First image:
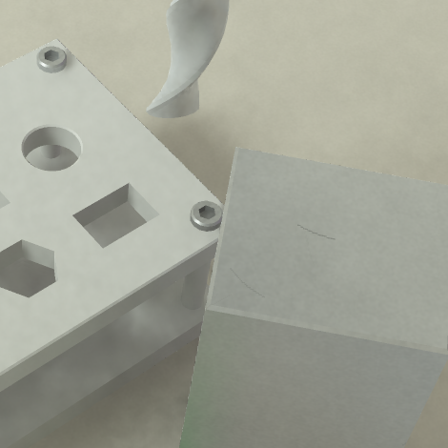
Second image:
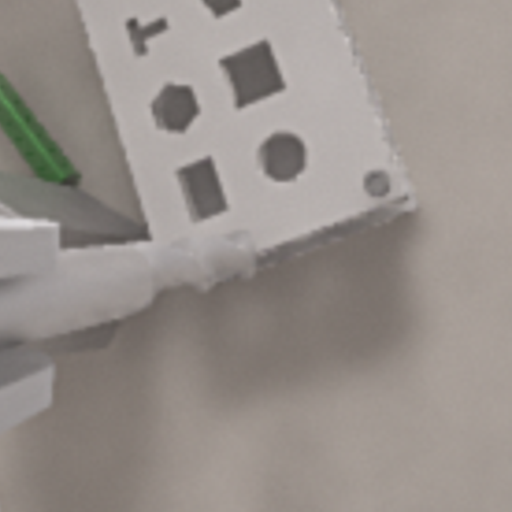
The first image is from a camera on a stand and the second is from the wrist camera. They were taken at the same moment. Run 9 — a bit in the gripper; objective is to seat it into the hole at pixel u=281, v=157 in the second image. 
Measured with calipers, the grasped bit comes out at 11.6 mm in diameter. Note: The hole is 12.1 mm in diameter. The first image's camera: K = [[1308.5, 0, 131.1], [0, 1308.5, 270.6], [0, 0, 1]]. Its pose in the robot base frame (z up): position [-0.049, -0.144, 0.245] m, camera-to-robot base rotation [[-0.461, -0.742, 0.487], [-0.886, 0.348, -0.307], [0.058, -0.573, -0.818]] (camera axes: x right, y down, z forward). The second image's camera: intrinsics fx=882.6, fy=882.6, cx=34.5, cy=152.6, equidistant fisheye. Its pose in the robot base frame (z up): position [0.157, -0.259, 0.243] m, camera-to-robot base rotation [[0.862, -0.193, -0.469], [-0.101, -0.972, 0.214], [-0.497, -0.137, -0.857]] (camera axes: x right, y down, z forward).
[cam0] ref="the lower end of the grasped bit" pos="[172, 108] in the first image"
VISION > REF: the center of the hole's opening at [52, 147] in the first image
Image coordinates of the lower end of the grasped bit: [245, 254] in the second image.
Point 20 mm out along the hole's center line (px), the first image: [53, 80]
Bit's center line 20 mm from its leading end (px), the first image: [191, 37]
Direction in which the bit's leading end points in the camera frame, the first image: [-0.15, 0.58, 0.80]
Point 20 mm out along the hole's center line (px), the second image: [260, 145]
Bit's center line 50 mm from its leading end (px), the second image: [160, 272]
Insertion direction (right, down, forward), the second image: [0.50, 0.14, 0.86]
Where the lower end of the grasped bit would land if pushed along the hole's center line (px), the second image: [258, 256]
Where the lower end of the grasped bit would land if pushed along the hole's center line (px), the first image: [168, 144]
